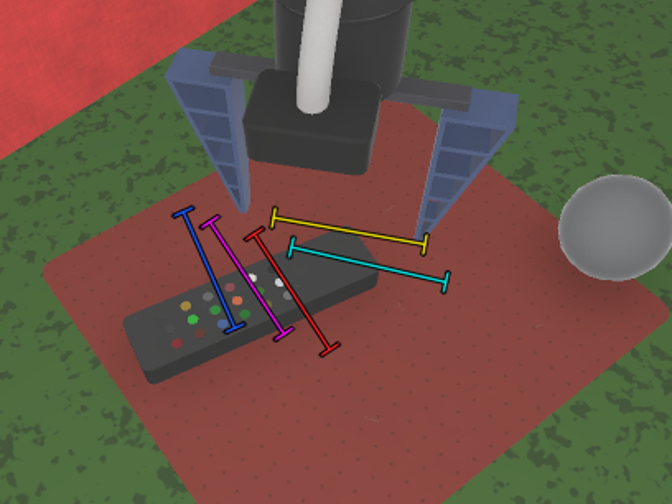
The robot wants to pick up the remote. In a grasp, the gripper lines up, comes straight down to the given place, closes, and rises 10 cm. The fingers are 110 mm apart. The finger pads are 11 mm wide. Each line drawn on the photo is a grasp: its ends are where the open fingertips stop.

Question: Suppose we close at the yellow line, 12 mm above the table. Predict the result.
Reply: It slips out as the fingers close.
